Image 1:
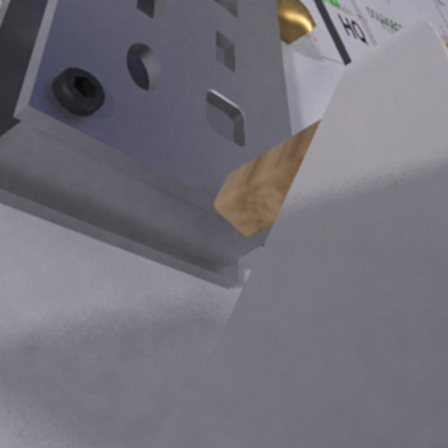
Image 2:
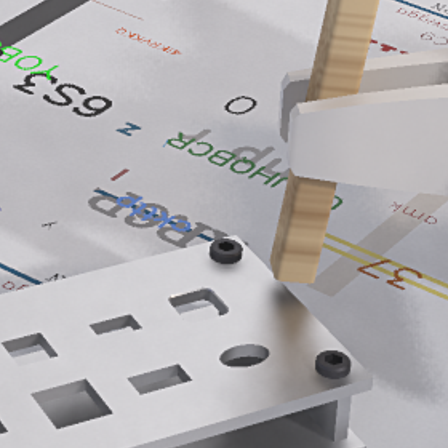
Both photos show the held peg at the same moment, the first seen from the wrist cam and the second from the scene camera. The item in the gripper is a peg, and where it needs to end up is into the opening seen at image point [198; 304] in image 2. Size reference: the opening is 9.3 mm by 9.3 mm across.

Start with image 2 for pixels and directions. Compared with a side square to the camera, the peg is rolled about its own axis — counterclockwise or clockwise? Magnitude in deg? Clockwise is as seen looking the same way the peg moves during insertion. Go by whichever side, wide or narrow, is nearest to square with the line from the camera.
16° counterclockwise
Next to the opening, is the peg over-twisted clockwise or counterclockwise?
clockwise
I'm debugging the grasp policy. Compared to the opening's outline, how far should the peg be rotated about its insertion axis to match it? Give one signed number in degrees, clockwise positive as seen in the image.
-22°
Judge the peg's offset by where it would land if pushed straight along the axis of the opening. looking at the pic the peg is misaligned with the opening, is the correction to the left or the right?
to the left
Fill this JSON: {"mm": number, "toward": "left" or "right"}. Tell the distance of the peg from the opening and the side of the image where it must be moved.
{"mm": 17.6, "toward": "left"}
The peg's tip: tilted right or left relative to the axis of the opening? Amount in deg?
7° left
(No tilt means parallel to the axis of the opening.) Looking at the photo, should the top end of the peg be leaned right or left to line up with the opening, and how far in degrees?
Left, 7°
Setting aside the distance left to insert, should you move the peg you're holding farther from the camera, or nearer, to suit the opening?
Nearer
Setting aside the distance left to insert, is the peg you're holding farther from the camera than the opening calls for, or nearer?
Farther
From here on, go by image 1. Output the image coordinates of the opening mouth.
(227, 118)
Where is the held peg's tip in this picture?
(239, 204)
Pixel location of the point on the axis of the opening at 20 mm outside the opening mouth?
(313, 59)
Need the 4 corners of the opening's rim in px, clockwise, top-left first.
(207, 87), (244, 111), (246, 149), (207, 125)
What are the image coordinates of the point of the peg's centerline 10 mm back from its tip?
(287, 177)
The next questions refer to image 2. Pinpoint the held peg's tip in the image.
(291, 270)
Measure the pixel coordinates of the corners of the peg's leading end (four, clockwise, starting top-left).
(268, 256), (308, 260), (315, 284), (274, 280)
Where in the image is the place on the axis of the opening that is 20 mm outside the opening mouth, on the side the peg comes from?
(204, 216)
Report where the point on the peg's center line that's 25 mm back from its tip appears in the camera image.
(316, 162)
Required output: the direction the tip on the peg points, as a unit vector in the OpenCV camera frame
[-0.17, 0.90, 0.40]
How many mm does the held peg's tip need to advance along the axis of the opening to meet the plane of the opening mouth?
2.9 mm
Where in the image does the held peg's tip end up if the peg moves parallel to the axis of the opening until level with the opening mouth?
(290, 282)
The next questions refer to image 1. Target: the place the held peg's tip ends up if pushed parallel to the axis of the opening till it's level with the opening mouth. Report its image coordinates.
(226, 213)
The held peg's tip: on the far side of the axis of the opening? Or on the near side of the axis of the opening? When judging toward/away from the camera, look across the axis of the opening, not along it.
Near side
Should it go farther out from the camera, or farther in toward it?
Farther out from the camera, 15.7 mm.
